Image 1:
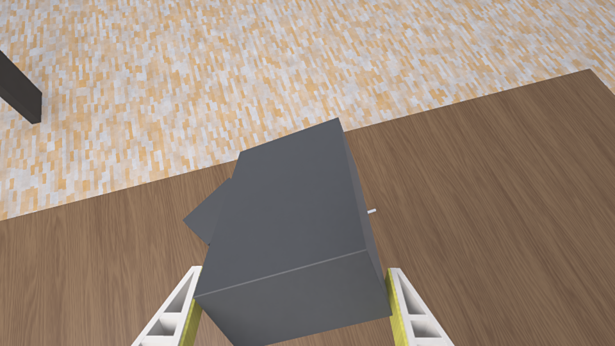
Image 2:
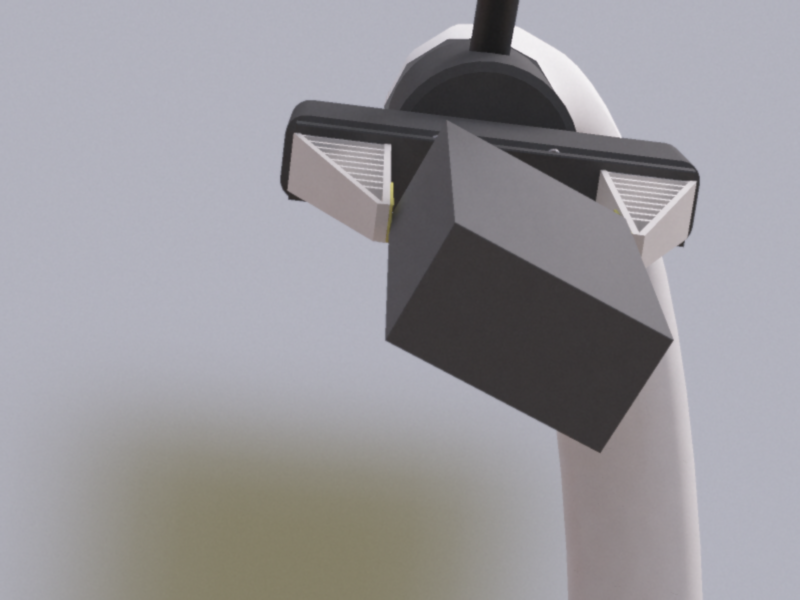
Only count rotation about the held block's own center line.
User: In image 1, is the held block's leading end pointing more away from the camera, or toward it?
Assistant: Away
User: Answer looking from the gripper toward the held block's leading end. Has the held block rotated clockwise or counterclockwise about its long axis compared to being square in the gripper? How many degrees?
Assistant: 22° counterclockwise
